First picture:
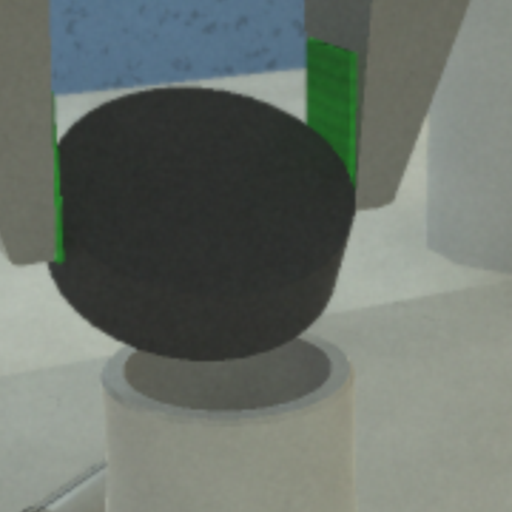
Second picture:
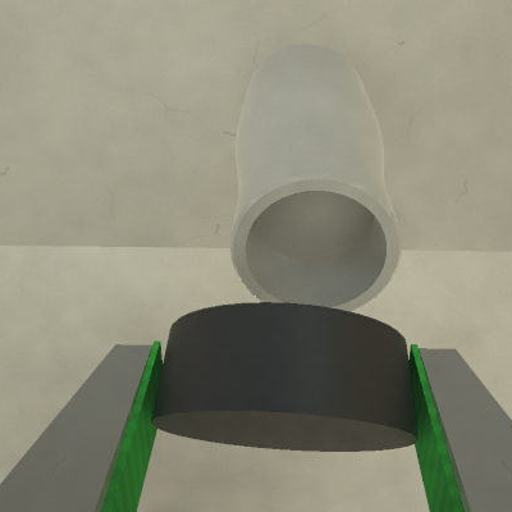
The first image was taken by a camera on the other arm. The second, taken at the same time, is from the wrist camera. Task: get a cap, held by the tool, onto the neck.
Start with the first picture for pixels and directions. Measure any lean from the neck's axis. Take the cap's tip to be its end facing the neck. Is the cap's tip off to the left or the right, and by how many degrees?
The left, 8°

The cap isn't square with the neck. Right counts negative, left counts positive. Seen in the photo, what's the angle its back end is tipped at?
-8°

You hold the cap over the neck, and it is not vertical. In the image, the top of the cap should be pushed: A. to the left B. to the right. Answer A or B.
A

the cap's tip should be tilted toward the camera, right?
yes

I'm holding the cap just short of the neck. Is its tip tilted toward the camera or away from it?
Away from the camera.

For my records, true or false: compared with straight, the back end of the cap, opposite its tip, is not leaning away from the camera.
True

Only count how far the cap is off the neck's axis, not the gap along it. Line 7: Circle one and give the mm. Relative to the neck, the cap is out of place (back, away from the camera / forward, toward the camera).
Forward, toward the camera, 4 mm

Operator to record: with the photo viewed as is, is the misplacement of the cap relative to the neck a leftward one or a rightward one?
Leftward
